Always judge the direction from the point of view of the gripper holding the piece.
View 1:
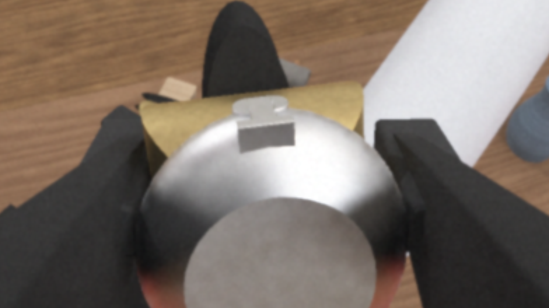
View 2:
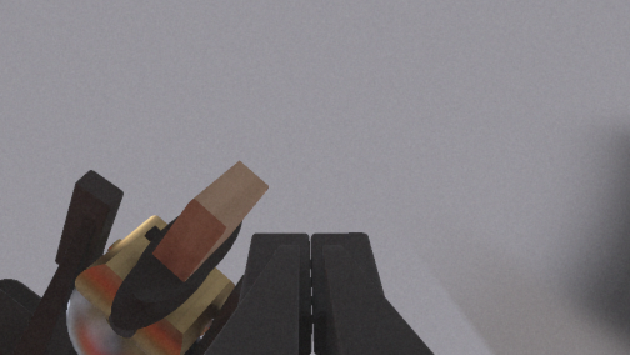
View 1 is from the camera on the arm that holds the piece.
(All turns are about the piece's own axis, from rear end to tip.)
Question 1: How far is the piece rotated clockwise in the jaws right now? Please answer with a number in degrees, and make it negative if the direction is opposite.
-4
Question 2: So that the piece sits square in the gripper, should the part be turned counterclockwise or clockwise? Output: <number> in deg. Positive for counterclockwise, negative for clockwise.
-4
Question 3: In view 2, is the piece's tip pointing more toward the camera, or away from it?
toward
